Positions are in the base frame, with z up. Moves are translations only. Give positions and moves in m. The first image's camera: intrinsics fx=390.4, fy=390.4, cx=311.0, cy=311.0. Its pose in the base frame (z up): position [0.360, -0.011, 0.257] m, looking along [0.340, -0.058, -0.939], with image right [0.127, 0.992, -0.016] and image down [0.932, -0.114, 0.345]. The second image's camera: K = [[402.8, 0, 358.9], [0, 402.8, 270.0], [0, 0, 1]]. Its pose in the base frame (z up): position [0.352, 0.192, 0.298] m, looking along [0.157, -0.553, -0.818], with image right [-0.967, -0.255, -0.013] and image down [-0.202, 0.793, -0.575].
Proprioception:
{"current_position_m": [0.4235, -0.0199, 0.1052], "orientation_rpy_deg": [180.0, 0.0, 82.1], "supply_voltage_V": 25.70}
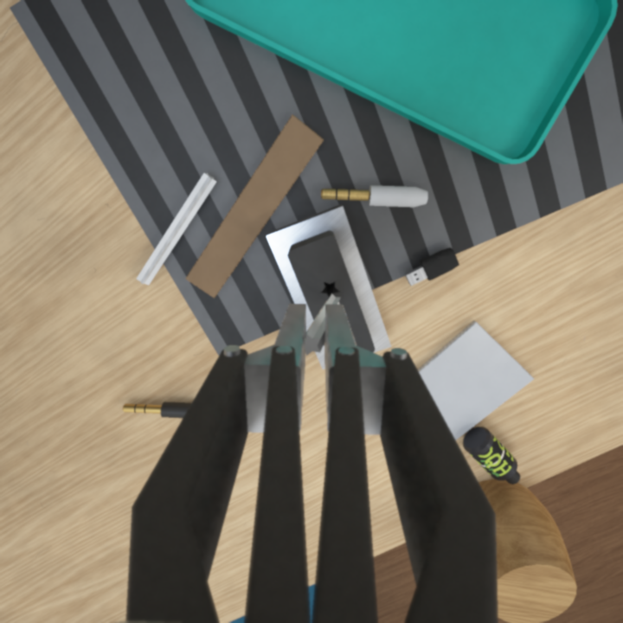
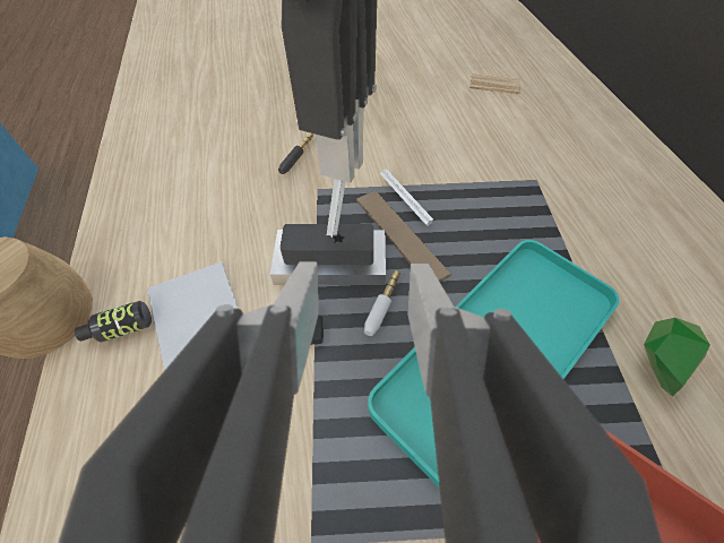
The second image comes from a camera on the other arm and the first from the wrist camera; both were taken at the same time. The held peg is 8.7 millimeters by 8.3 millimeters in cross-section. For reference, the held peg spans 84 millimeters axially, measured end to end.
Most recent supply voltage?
25.70 V
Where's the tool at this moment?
[0.4235, -0.0199, 0.1052]
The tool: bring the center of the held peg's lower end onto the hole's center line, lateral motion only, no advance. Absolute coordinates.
[0.4180, -0.0216, 0.1052]
